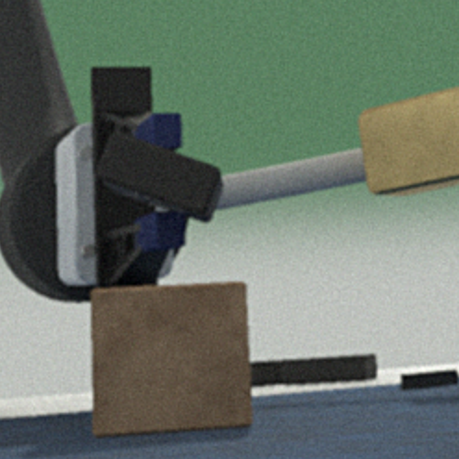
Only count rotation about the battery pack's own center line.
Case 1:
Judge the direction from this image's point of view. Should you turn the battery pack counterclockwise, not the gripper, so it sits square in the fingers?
Yes
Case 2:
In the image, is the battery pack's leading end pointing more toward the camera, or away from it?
Toward
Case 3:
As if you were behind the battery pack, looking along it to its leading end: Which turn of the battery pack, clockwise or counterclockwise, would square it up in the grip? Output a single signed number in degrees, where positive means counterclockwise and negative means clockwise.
-22
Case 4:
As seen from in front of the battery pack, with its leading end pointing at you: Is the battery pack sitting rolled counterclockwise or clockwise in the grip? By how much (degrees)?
Clockwise, 22°
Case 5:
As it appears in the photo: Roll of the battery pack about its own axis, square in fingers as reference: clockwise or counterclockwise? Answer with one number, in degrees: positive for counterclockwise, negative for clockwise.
-22
